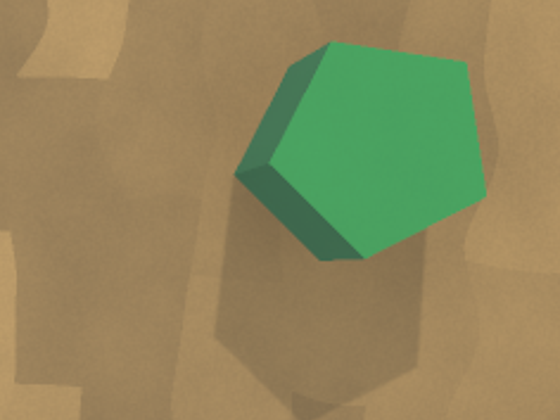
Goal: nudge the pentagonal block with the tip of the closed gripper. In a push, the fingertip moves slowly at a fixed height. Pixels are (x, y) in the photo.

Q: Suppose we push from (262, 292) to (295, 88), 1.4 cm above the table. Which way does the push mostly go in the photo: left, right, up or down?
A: up

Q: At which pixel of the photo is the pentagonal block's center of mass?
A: (358, 152)

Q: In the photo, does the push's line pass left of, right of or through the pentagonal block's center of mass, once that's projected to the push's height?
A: Left of it

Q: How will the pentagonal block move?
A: It slides, and turns clockwise by about 45° (seen from above).
